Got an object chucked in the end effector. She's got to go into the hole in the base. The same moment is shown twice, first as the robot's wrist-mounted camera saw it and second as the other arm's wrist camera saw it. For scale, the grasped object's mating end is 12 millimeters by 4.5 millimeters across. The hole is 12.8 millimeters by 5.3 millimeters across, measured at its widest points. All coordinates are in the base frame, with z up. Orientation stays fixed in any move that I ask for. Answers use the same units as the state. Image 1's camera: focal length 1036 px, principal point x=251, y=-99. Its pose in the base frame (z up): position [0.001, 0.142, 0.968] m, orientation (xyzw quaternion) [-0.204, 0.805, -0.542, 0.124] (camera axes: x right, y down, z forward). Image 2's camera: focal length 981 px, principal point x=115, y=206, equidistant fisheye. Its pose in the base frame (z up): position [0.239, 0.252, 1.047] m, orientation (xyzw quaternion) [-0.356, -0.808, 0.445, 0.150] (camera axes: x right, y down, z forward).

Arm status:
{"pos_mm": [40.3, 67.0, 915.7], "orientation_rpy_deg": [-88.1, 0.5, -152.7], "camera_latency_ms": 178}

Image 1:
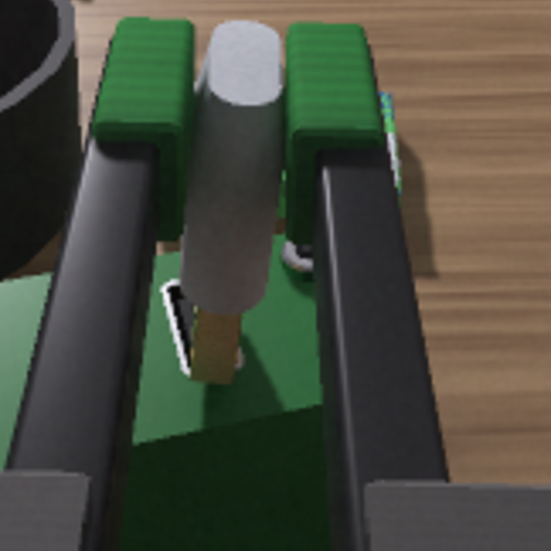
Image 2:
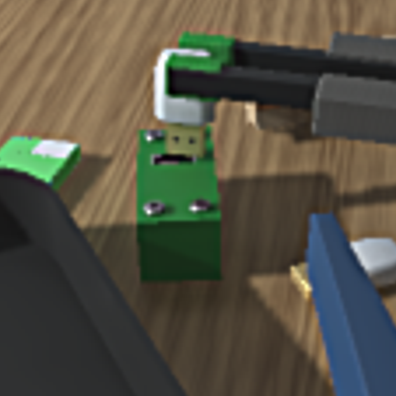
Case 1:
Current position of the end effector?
[40.3, 67.0, 915.7]

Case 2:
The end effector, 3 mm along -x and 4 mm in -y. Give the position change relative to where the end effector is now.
[-3.0, -4.0, 0.0]

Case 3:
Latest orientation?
[-88.1, 0.5, -152.7]
